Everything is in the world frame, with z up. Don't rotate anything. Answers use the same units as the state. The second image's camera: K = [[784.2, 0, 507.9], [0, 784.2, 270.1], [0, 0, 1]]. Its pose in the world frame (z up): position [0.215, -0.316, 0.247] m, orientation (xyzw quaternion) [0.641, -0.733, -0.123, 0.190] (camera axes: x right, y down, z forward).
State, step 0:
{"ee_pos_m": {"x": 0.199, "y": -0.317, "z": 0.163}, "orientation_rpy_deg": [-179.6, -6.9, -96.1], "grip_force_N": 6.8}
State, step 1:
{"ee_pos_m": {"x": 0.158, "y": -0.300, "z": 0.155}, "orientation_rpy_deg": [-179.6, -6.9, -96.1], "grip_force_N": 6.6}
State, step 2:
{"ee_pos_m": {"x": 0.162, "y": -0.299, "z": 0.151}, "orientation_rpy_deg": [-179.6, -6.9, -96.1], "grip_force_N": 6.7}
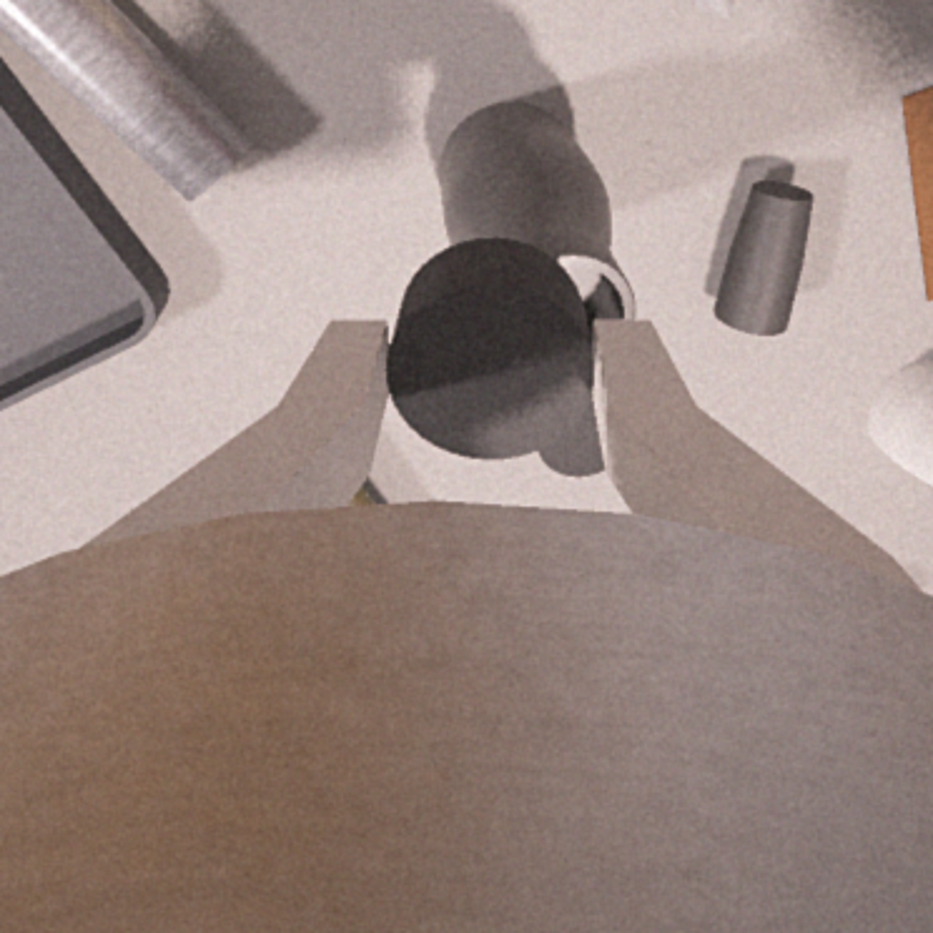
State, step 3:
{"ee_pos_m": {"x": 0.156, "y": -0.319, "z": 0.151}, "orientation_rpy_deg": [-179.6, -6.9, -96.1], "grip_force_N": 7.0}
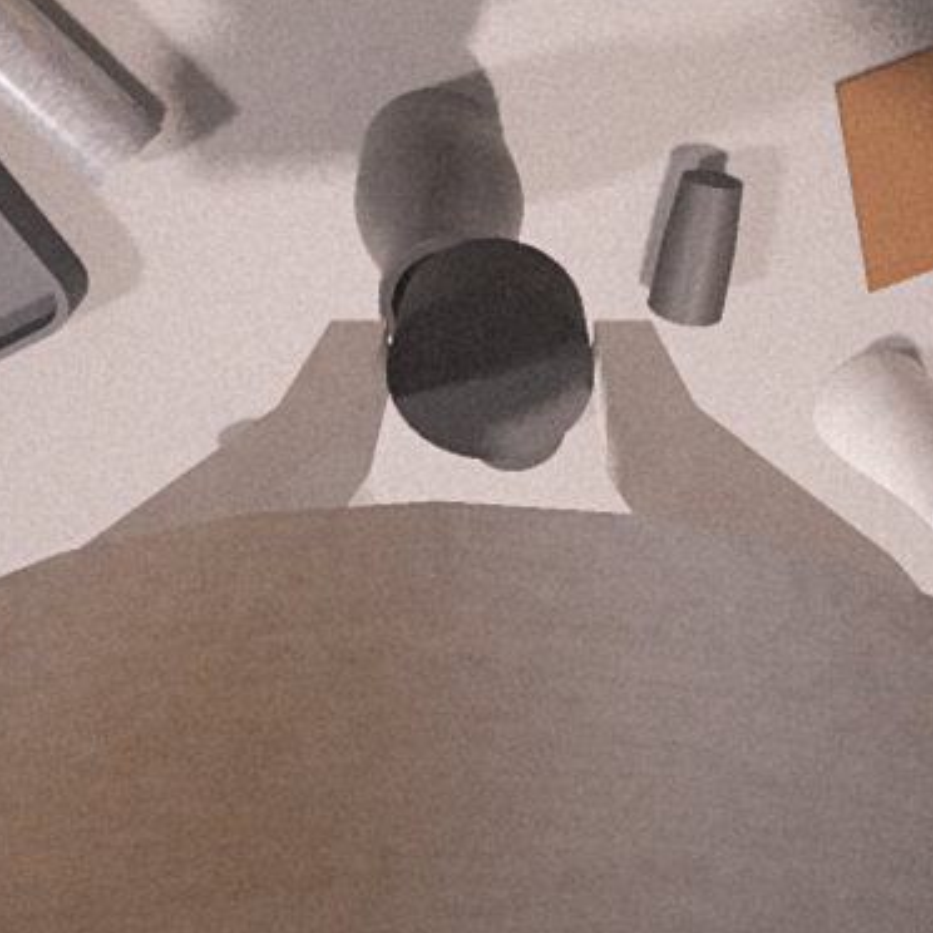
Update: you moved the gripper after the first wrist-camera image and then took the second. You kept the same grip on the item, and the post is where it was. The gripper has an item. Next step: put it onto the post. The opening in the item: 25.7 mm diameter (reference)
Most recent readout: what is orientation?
[-179.6, -6.9, -96.1]
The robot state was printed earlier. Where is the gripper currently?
{"x": 0.156, "y": -0.319, "z": 0.151}
